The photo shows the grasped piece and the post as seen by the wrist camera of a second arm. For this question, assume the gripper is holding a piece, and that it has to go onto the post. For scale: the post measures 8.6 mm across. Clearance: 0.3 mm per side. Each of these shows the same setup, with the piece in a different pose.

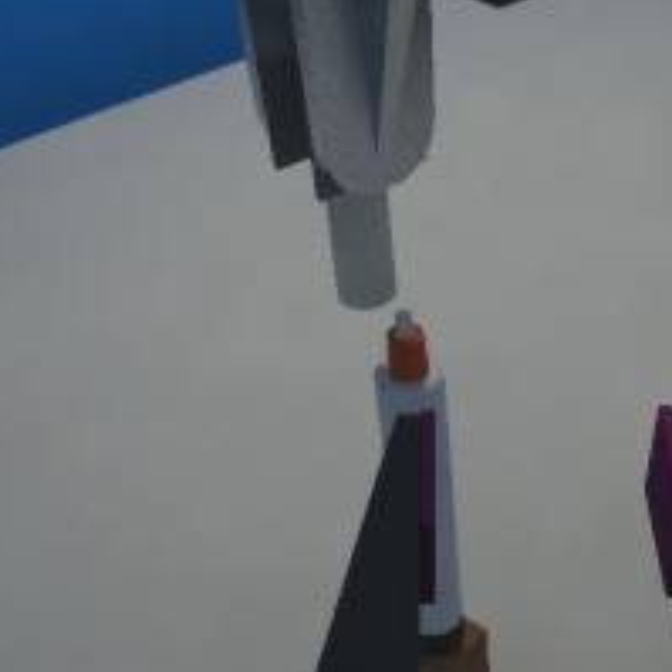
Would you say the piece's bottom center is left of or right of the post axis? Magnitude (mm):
left, 7 mm
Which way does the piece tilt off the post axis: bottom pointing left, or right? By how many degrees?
0°
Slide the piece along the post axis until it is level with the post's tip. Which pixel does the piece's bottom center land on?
[367, 294]

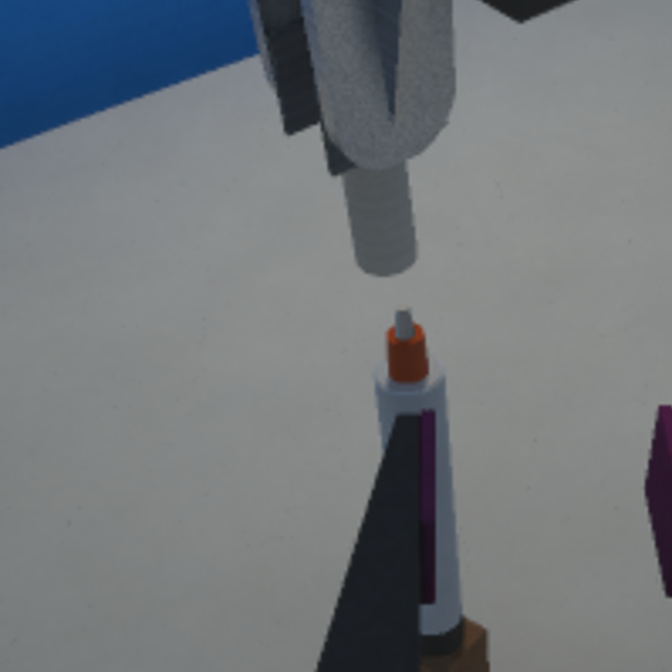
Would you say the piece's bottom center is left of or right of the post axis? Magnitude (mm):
left, 2 mm
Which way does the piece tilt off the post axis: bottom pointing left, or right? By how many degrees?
right, 2°
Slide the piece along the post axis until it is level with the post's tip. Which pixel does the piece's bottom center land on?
[391, 306]

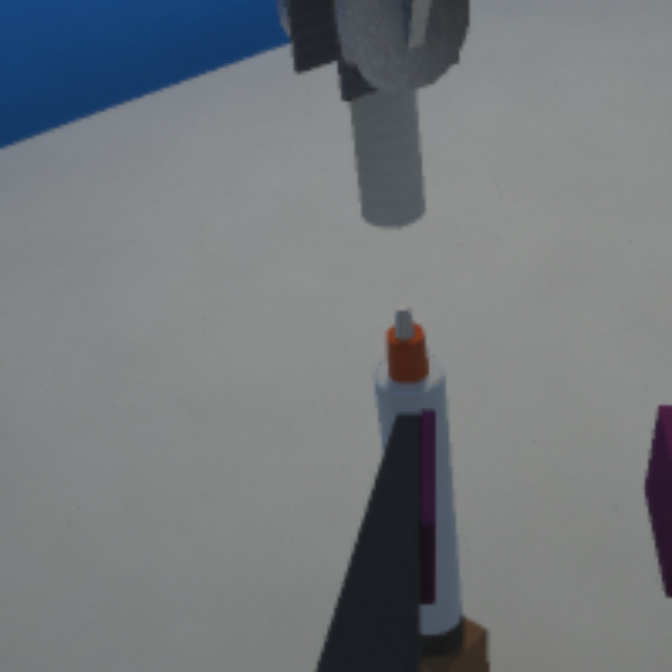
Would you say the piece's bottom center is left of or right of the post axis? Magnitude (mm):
0 mm
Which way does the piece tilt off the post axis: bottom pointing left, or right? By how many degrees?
0°
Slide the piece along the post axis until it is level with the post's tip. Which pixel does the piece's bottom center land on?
[402, 307]

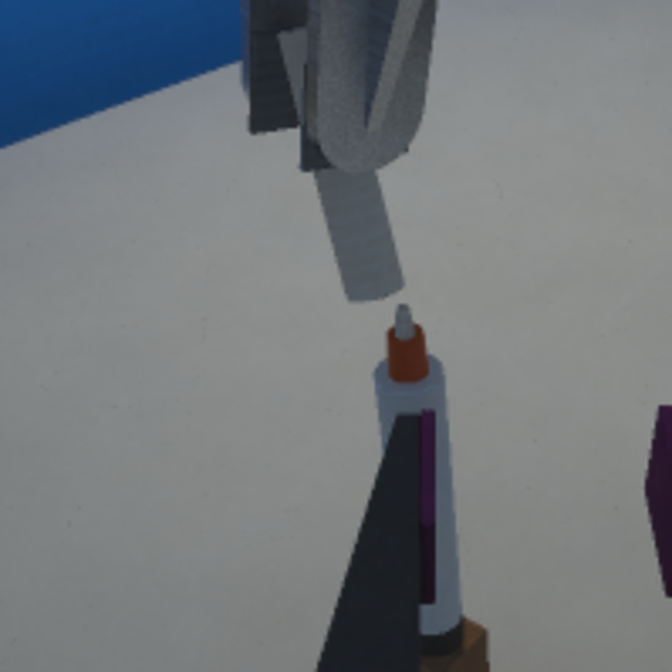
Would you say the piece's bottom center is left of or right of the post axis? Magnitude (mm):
left, 5 mm
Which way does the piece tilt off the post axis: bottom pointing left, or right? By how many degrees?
right, 8°
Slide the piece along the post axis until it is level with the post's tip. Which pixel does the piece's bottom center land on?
[376, 300]

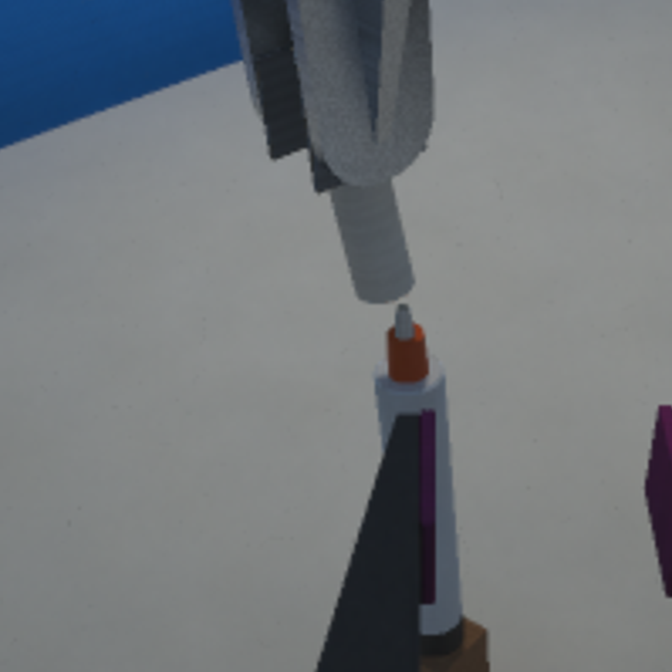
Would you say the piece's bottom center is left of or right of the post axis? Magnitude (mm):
left, 3 mm
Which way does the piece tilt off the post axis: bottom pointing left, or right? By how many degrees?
right, 7°
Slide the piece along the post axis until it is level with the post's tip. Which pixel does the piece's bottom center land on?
[386, 300]

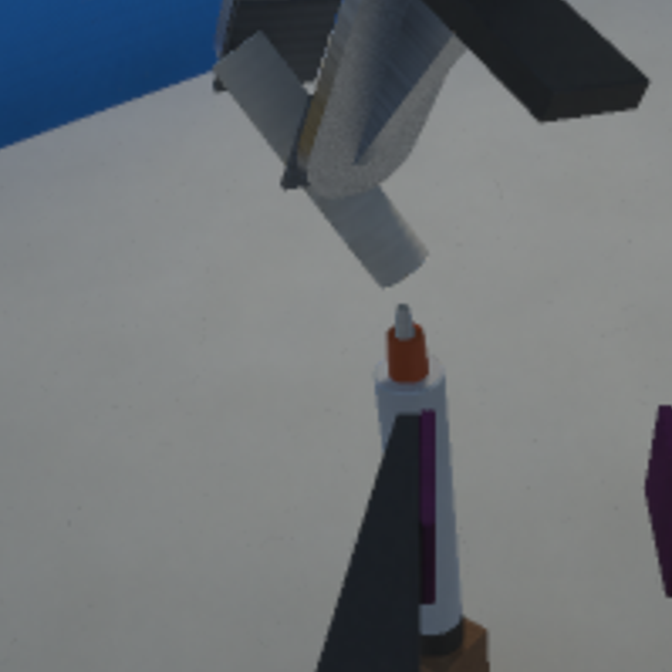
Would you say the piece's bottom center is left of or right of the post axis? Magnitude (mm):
right, 1 mm
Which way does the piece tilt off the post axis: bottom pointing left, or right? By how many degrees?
right, 31°
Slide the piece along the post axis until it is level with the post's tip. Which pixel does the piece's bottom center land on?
[407, 297]

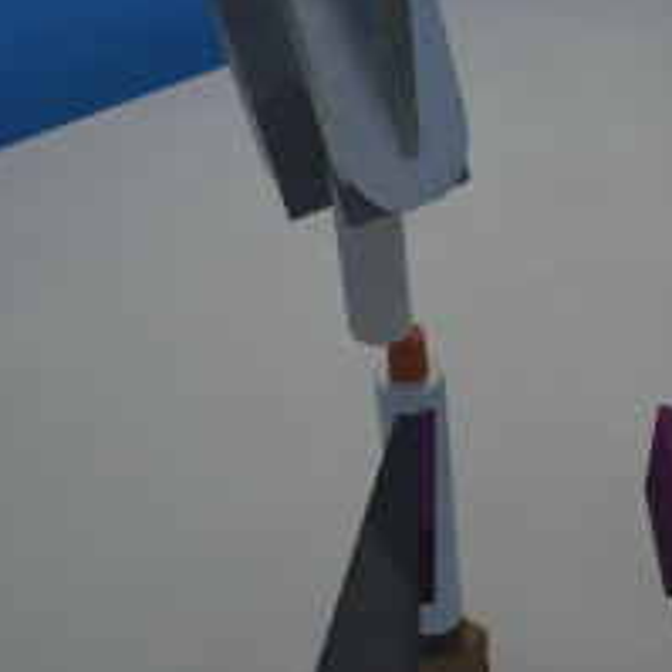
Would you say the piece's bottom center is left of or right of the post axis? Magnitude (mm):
left, 5 mm
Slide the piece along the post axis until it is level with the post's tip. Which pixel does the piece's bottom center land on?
[381, 337]

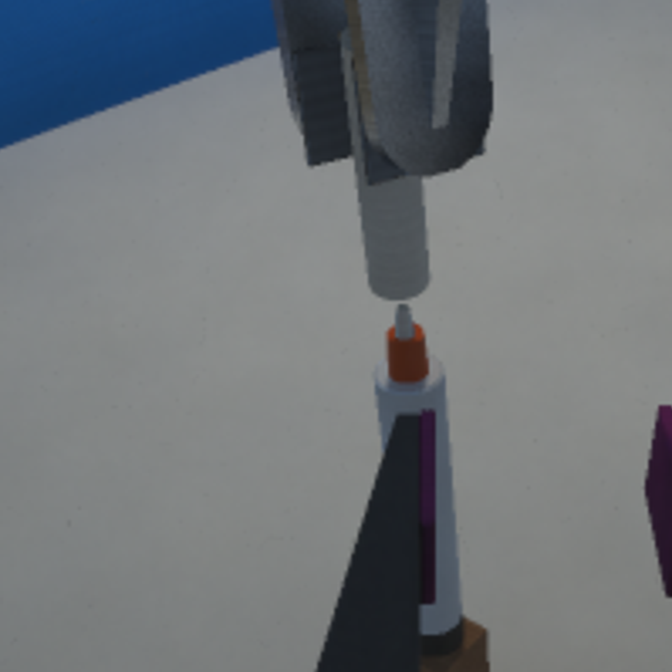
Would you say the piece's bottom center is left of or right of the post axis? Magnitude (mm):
0 mm
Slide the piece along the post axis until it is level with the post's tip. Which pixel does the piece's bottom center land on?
[401, 308]
